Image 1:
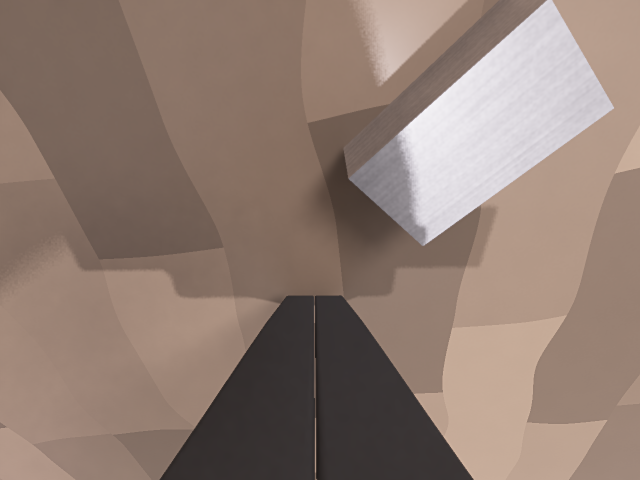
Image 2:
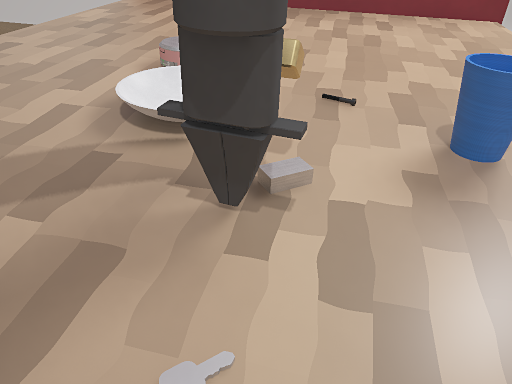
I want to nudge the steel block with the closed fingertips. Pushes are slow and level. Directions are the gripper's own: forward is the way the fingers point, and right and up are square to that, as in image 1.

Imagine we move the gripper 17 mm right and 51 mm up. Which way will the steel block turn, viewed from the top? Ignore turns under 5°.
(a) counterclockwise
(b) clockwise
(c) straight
b

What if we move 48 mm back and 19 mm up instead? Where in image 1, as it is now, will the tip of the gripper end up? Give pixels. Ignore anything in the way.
(315, 449)
